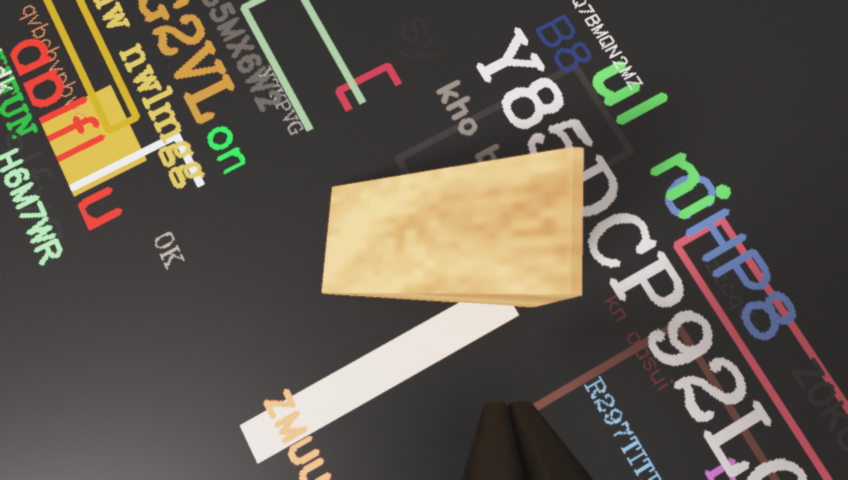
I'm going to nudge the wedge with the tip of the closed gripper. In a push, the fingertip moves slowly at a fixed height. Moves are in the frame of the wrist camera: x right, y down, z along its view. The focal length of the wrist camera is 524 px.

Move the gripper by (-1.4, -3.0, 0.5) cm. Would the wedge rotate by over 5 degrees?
Yes

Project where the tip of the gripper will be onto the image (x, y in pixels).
(439, 269)

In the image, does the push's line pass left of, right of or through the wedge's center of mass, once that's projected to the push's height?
Left of it

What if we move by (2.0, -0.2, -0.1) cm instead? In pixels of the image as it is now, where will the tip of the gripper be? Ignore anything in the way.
(605, 408)

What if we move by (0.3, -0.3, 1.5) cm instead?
(508, 381)

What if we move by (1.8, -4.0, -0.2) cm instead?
(597, 222)

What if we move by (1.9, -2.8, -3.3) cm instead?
(679, 293)
